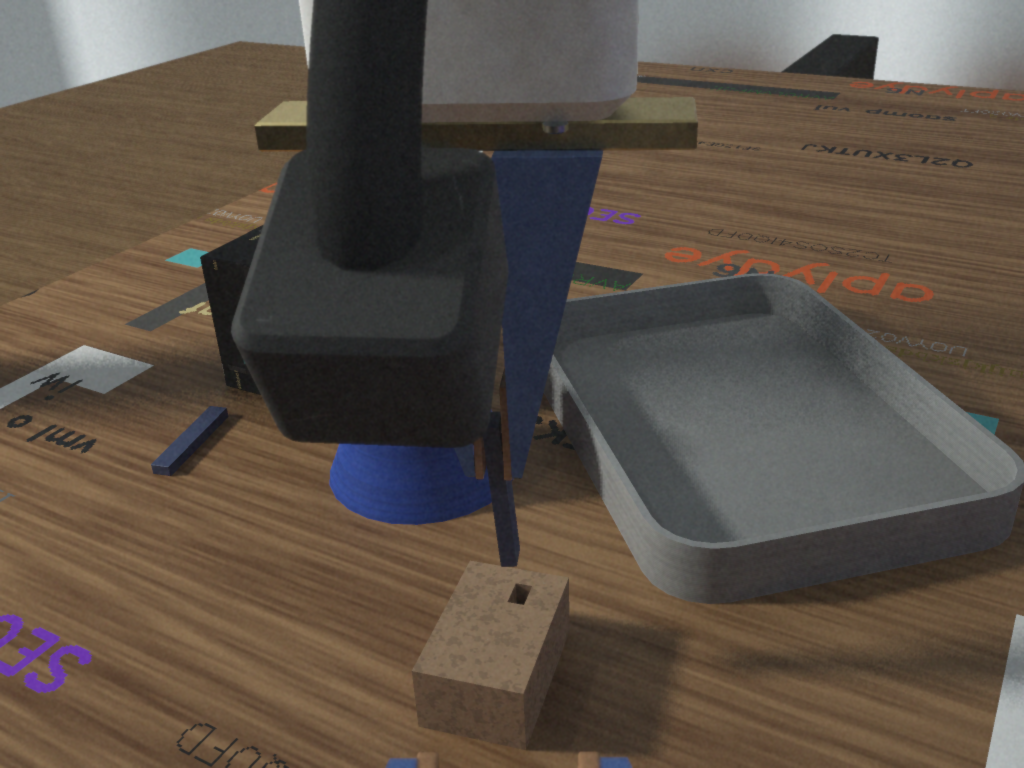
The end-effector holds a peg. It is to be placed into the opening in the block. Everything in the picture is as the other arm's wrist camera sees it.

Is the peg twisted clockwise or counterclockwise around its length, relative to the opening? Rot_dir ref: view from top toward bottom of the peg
Counterclockwise
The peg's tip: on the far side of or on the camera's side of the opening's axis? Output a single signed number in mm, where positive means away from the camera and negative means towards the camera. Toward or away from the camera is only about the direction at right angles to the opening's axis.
-3.8
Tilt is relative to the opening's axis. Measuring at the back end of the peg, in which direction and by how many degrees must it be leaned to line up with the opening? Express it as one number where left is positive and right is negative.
-4°
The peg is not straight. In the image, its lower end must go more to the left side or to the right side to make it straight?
left
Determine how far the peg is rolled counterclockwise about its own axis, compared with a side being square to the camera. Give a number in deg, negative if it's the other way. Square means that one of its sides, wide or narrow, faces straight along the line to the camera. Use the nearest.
-12
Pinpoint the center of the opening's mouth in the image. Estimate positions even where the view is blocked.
(519, 593)
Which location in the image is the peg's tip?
(510, 558)
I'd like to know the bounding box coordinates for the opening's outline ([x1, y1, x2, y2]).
[507, 583, 532, 605]
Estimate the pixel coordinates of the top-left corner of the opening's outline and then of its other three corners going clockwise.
(515, 583), (532, 586), (524, 605), (507, 602)
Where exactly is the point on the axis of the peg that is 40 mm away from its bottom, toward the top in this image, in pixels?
(493, 426)
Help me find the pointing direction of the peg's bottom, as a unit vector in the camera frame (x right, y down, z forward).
[0.10, 0.87, 0.48]
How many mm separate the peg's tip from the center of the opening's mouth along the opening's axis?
15.6 mm
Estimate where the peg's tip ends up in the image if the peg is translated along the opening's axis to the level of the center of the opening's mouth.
(513, 604)
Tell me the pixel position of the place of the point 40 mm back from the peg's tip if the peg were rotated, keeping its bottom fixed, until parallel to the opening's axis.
(503, 427)
